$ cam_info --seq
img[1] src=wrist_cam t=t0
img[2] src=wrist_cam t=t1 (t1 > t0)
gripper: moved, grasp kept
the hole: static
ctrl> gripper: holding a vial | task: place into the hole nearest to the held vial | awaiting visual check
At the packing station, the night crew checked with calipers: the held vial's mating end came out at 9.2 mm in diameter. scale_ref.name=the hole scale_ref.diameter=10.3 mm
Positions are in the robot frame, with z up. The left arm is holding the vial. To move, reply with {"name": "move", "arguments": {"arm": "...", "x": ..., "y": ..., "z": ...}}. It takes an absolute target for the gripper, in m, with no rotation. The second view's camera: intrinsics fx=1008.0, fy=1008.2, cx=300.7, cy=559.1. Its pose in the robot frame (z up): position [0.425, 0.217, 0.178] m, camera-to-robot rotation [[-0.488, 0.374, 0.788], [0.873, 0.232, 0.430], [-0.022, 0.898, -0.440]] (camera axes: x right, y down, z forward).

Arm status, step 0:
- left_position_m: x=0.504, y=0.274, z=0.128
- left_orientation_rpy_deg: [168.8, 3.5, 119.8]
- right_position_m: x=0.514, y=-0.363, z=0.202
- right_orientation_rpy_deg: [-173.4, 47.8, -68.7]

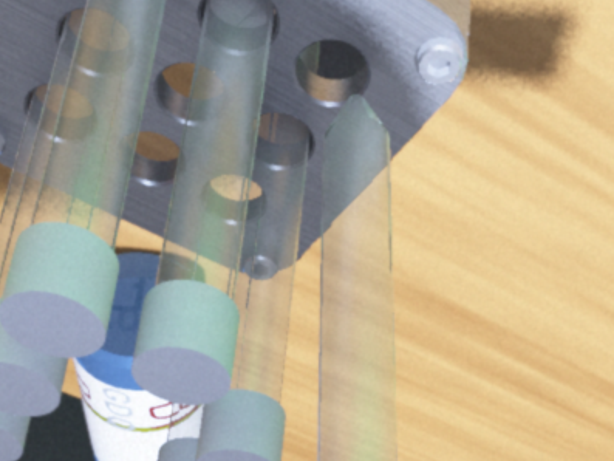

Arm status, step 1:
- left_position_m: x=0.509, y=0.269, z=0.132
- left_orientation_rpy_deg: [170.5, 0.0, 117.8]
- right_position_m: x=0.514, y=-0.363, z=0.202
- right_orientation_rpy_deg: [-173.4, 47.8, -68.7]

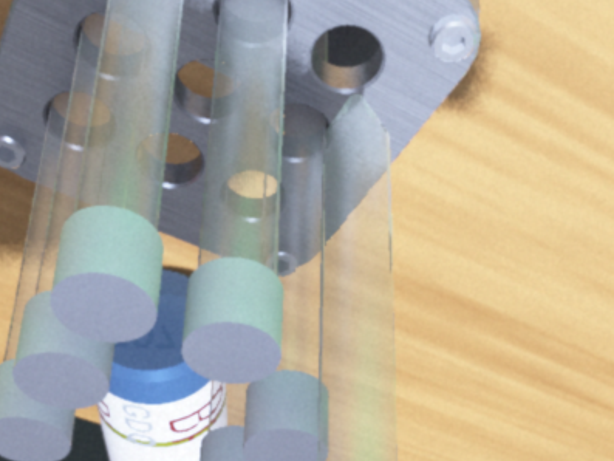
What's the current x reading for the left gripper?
0.509 m
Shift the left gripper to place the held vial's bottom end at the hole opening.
{"name": "move", "arguments": {"arm": "left", "x": 0.509, "y": 0.267, "z": 0.125}}
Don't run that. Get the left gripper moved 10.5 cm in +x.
{"name": "move", "arguments": {"arm": "left", "x": 0.614, "y": 0.269, "z": 0.132}}
